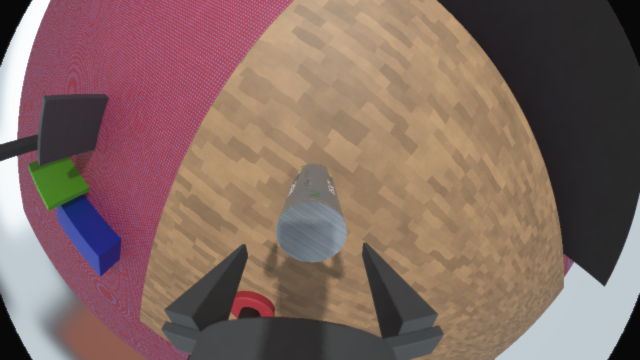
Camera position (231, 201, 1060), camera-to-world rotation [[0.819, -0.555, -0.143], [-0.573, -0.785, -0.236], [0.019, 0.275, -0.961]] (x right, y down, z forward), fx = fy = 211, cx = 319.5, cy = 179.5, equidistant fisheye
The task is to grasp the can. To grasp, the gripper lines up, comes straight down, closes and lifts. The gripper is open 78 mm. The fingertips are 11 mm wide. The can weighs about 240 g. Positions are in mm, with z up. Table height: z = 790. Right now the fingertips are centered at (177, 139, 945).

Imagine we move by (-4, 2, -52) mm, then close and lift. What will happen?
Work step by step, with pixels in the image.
Open fingertips: (258, 217) and (346, 216)
Their height above the table: 103 mm
Way in: clear.
The fingers overlap it by 31 mm from their tips.
Width at the pads: 54 mm
Once gripped, the pads press on it head-on.
Weight: about 240 g
Center of mass: (312, 201), 1 mm horizontally from the middle of where it's gripped
The pads can hold that.
Answer: It's held firmly, and lifts cleanly.

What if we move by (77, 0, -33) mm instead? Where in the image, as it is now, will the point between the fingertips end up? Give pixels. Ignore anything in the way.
(389, 173)

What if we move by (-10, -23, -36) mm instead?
(313, 250)
